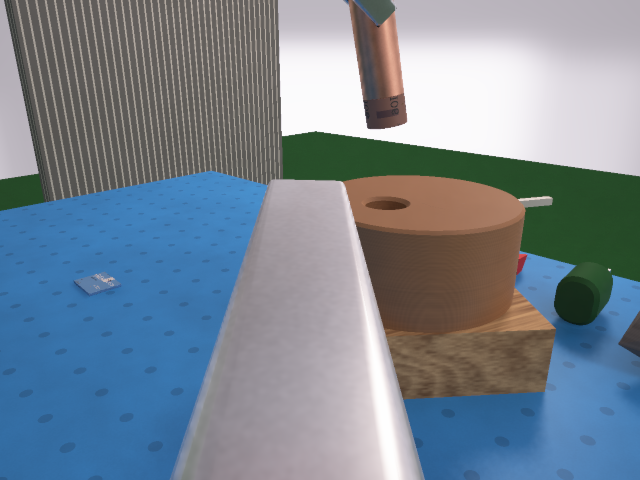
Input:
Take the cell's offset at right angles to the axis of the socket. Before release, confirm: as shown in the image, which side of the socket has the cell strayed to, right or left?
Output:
Left

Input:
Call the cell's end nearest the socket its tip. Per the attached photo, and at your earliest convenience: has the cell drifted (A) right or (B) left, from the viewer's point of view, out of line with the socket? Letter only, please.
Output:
B

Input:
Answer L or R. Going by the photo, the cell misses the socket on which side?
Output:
L

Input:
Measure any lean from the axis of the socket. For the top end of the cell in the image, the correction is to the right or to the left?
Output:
right

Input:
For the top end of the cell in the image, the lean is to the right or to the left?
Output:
left

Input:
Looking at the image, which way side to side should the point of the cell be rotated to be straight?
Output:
Left
